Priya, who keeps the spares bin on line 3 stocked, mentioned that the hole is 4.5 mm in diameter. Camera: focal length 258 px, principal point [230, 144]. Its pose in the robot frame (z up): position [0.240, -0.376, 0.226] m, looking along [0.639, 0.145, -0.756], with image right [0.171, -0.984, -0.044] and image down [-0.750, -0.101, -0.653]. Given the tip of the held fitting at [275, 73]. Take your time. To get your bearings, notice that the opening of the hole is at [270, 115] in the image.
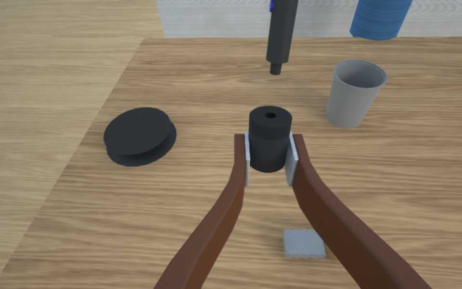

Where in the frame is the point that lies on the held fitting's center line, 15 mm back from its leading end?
[281, 28]
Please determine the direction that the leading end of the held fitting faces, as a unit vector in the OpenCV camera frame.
[-0.04, 0.80, 0.60]
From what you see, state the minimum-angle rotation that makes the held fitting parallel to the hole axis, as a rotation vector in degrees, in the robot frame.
[-2, 0, 1]
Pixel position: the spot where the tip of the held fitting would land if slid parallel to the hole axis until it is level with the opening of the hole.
[270, 115]
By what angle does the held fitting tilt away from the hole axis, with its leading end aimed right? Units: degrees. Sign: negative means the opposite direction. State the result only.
-2
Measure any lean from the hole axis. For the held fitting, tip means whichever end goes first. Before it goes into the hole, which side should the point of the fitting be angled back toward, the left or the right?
It should be angled back toward the right.
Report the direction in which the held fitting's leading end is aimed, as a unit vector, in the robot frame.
[-0.22, 0.04, -0.97]
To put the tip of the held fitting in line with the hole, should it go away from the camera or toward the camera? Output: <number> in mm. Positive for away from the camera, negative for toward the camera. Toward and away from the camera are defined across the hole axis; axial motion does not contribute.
0.2
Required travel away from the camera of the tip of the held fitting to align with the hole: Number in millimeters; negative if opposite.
0.2
